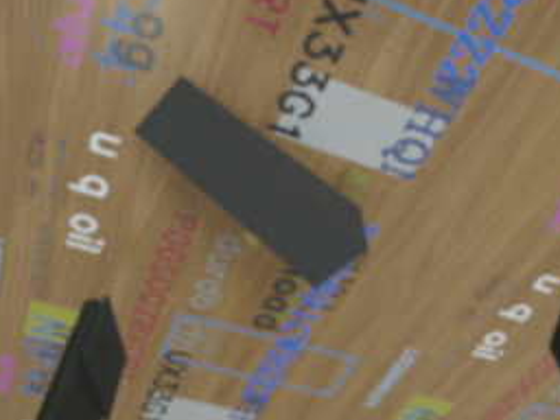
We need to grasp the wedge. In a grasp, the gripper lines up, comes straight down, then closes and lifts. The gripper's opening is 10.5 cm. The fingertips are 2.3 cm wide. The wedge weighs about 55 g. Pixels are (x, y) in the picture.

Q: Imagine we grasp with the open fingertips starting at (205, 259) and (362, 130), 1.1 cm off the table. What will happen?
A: It's held firmly, and lifts cleanly.
